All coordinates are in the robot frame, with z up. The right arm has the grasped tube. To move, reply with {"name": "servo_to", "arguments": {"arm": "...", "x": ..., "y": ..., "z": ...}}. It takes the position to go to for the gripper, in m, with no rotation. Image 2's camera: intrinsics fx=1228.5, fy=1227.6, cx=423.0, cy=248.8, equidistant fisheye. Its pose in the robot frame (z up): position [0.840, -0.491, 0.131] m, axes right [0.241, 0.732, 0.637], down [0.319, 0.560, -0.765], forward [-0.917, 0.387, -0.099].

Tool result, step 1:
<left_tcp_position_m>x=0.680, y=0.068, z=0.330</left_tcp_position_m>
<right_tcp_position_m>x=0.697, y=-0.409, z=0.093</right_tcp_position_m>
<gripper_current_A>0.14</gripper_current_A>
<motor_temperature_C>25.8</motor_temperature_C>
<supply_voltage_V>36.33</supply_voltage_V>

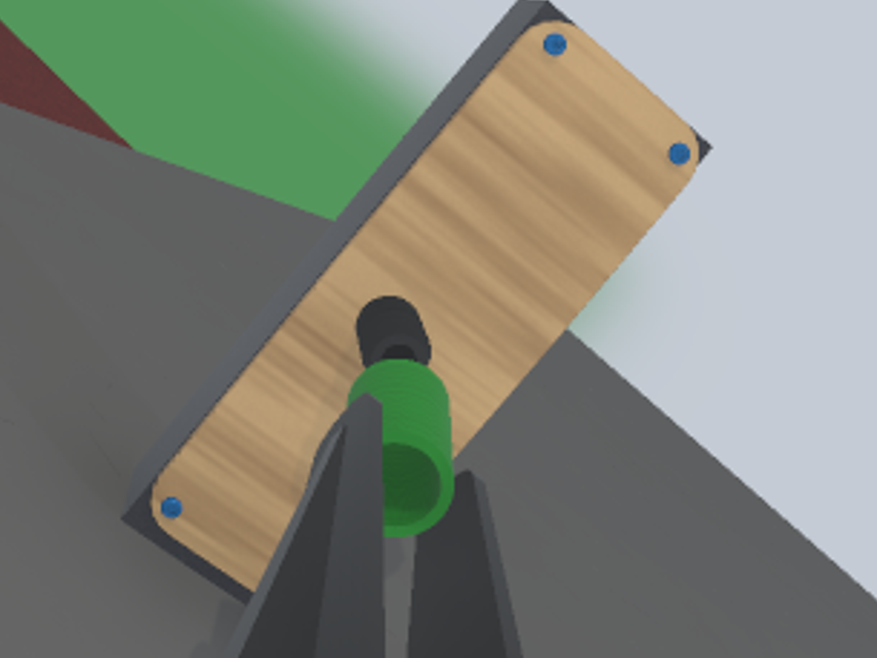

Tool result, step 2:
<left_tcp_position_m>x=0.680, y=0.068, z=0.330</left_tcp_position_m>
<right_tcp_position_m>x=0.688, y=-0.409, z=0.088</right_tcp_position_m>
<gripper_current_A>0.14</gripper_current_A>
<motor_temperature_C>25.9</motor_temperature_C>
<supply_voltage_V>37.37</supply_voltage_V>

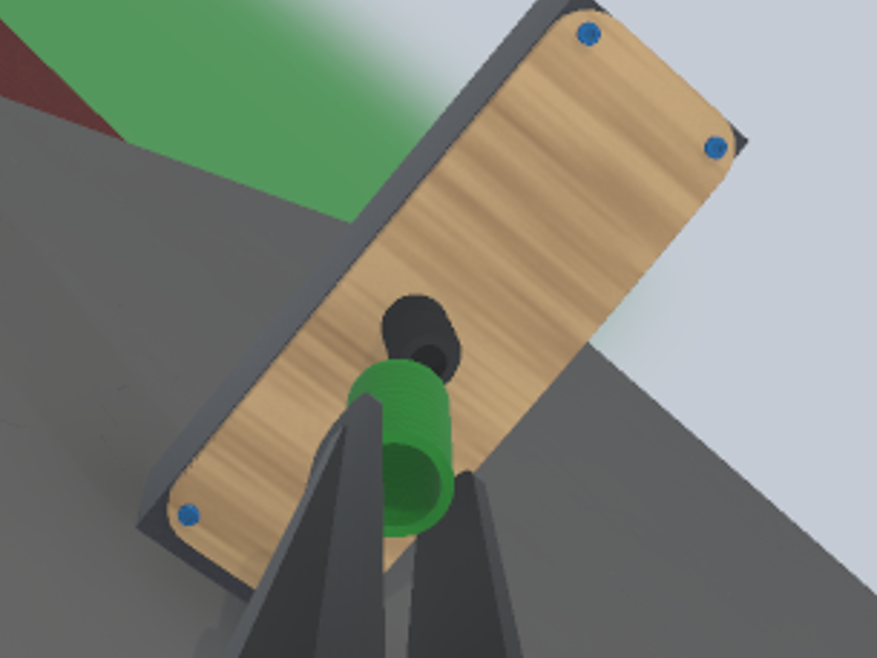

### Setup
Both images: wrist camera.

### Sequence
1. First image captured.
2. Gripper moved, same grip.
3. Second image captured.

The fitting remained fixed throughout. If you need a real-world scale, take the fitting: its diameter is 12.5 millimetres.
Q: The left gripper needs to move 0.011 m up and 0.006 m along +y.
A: {"name": "servo_to", "arguments": {"arm": "left", "x": 0.680, "y": 0.074, "z": 0.341}}
